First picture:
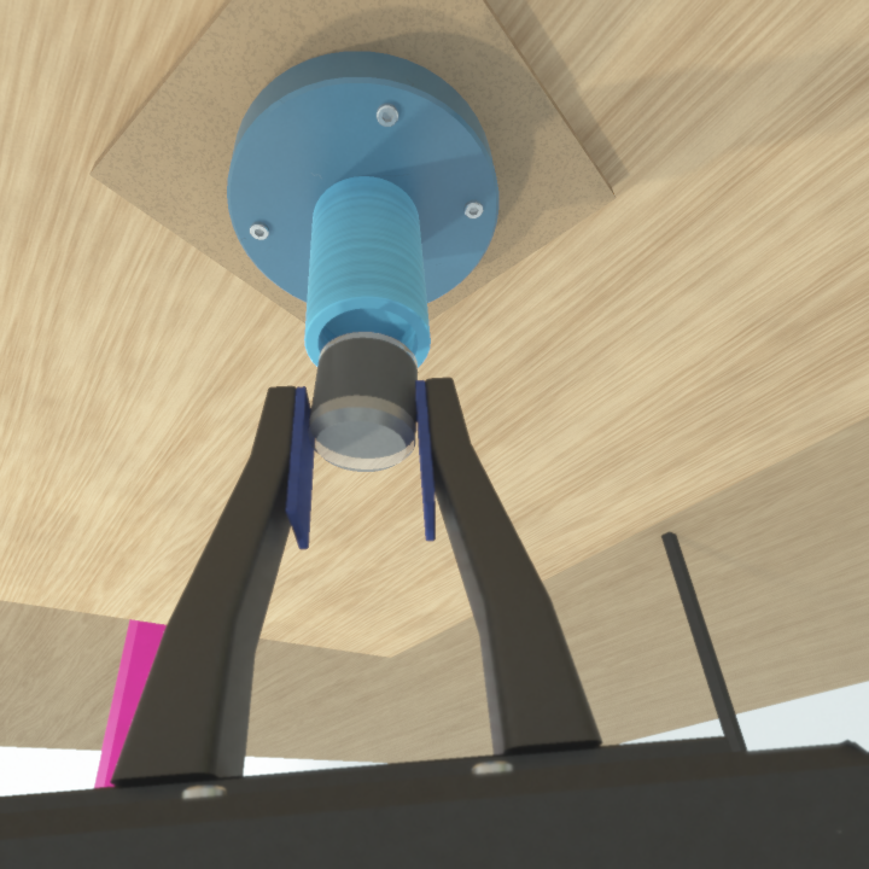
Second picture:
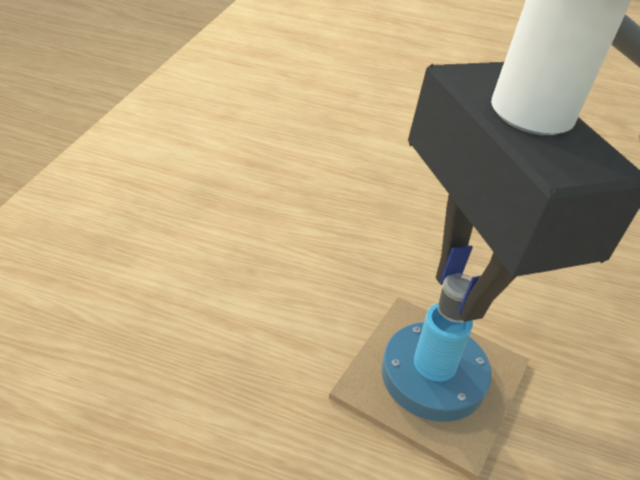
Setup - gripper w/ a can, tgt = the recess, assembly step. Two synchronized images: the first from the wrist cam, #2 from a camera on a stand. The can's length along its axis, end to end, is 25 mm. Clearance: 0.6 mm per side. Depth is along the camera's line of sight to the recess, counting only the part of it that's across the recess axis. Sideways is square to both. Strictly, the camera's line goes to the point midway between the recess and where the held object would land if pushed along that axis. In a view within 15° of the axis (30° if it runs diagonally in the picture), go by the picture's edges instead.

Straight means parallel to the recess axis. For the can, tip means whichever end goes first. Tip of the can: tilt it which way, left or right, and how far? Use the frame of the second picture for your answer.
3° to the left
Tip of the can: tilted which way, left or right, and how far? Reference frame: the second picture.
3° to the right
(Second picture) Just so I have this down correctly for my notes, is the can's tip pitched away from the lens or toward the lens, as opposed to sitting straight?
Toward
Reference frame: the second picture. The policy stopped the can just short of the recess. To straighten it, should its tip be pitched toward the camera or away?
Its tip should be pitched away from the camera.
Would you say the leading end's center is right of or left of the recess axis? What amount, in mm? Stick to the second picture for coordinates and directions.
Right, 1.7 mm
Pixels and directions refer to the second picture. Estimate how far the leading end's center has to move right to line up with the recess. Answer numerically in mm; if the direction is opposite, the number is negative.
-1.7
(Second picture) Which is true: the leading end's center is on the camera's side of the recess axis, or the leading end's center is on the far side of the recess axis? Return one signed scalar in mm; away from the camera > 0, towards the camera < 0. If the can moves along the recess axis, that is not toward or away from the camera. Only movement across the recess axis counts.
1.1
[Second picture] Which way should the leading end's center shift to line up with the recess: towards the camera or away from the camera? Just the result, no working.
Towards
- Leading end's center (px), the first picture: [369, 360]
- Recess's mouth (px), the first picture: [368, 345]
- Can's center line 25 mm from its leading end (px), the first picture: [361, 447]
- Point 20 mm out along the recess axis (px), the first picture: [369, 408]
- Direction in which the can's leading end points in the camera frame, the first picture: [0.01, -0.81, 0.58]
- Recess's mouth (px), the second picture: [449, 319]
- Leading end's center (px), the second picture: [455, 311]
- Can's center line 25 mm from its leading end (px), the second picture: [462, 283]
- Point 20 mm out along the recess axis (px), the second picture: [456, 298]
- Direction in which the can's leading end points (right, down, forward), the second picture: [-0.05, 0.78, 0.62]
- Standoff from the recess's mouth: 7.0 mm
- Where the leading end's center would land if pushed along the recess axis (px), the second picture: [452, 318]
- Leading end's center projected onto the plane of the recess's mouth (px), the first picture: [368, 339]
